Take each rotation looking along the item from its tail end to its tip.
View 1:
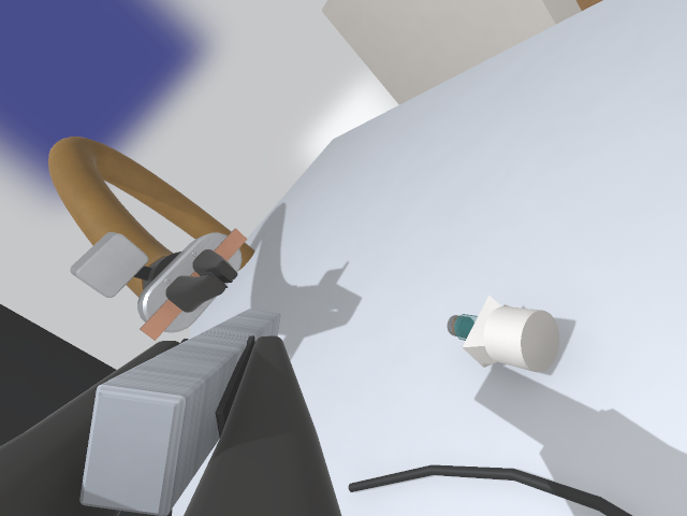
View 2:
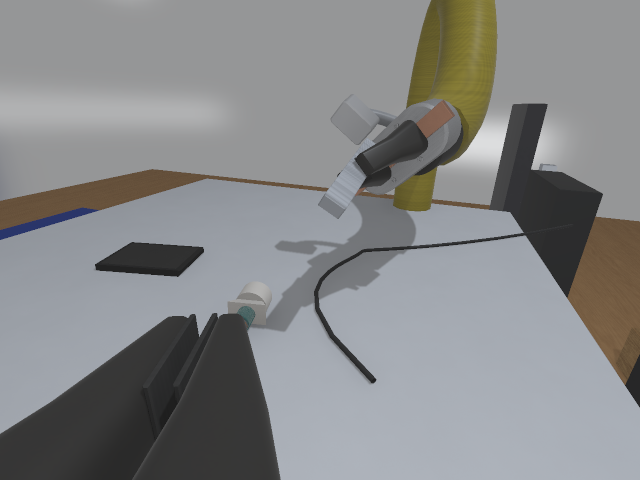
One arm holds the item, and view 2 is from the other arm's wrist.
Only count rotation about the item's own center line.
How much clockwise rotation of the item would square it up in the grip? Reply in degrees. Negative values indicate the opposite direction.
-10.7
